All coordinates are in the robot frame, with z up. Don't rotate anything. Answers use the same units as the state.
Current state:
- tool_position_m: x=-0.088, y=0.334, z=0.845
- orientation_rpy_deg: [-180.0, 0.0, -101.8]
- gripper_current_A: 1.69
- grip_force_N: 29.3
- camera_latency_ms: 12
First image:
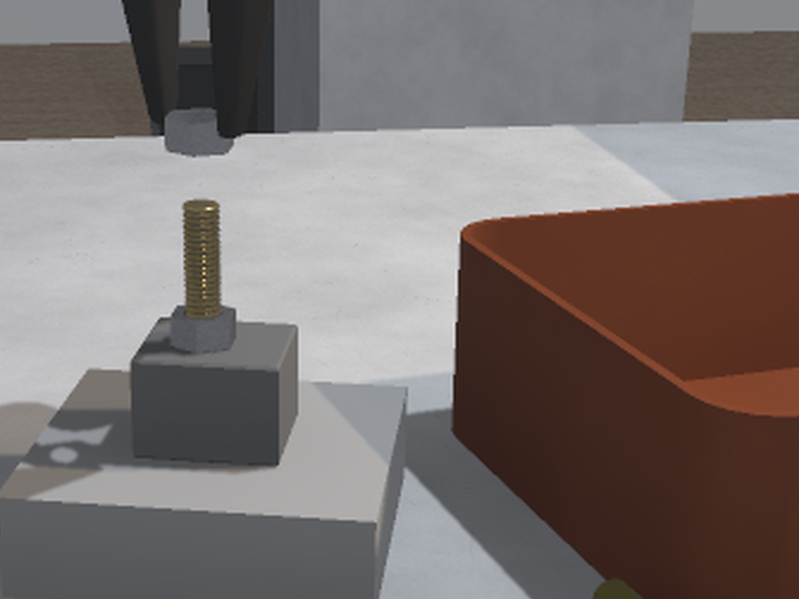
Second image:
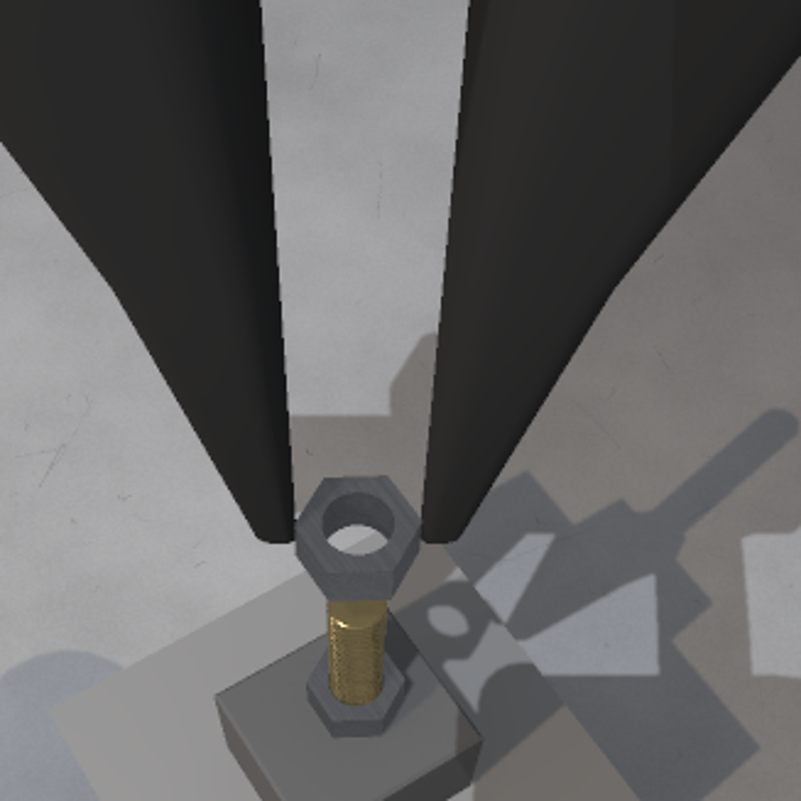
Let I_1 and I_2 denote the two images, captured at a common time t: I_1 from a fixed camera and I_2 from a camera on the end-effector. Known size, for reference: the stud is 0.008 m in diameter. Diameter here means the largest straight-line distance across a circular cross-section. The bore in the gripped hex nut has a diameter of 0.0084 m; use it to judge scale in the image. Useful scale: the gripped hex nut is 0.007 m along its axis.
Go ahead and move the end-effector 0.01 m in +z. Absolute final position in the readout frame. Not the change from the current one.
x=-0.088, y=0.334, z=0.855
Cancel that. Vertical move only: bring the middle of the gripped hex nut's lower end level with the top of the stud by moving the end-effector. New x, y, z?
x=-0.088, y=0.334, z=0.834
